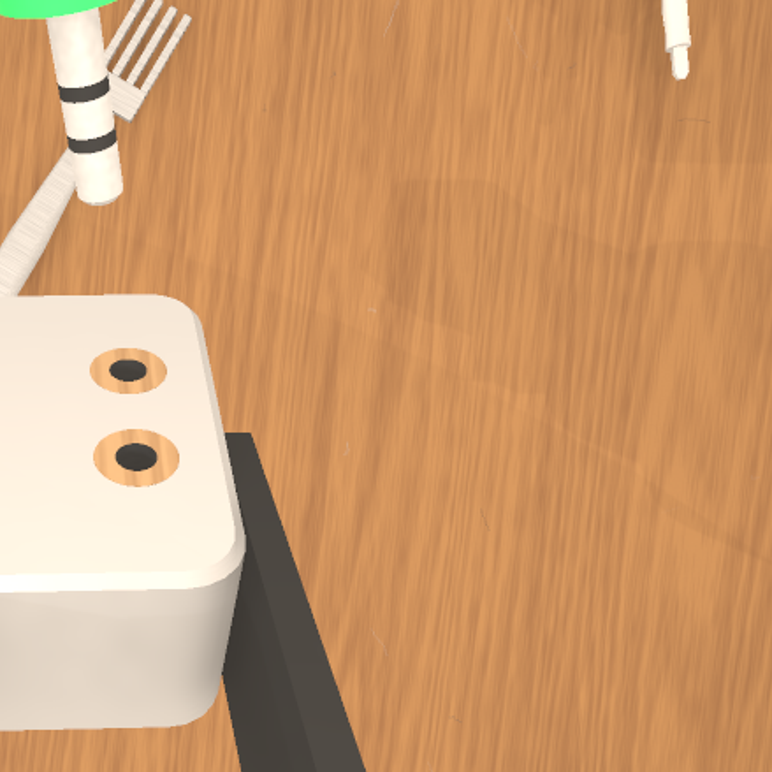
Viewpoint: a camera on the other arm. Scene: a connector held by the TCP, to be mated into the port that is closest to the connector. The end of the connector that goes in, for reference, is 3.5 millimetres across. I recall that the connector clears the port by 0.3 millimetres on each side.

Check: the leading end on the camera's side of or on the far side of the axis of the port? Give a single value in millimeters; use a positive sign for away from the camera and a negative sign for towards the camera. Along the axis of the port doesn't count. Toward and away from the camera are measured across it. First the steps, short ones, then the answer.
Leading end at [101, 198], port at [136, 457]
Gap along the axis ≈ 26.3 mm
Pushed straight in, it lands at [99, 457]
Its miss has a component of 1.6 px towards the camera
Scale that way ≈ 6.78 px/mm
Offset = 1.6 / 6.78 = 0.2 mm
Final answer: -0.2
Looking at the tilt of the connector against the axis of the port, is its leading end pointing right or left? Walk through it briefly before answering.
Leading end at [101, 198]
10 mm back along its center line: [79, 57]
If it were straight, that would be at [102, 55]
The difference has a component of 23.7 px left
At about 14.73 px/mm, that's 23.7 / 14.73 = 1.6 mm
Its back end leans asin(1.6 / 10) = 9° that way, so its leading end points right
Final answer: Right
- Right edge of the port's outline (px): [157, 457]
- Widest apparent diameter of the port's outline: 42 px
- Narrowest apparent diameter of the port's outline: 28 px
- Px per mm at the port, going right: 10.2
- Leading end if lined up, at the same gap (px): [149, 197]
